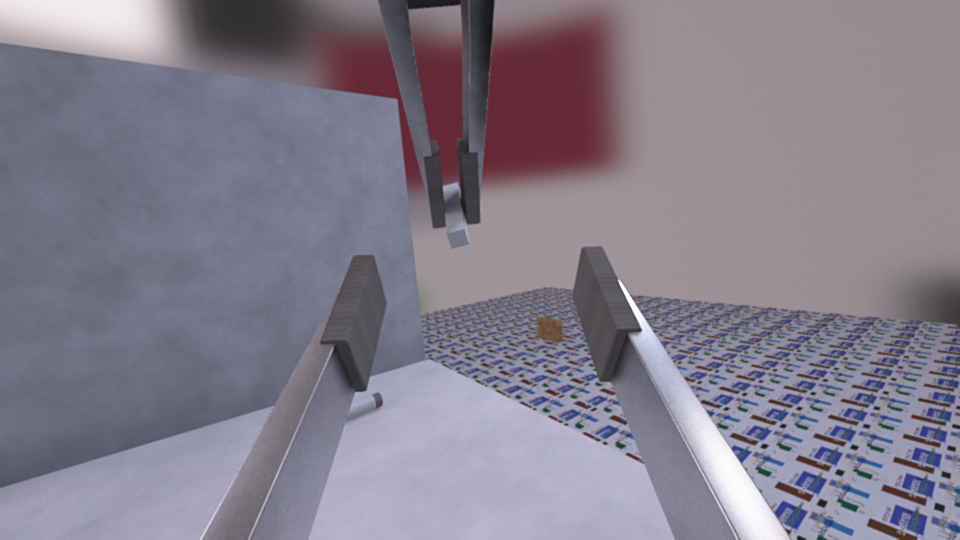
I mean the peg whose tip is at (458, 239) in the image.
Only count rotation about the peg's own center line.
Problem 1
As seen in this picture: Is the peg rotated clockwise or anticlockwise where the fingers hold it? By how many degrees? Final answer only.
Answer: Anticlockwise, 10.2°
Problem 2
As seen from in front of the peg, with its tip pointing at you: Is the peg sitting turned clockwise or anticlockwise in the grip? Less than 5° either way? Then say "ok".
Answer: Anticlockwise
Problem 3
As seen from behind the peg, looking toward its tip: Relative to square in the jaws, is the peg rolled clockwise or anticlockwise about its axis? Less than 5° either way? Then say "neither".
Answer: Clockwise
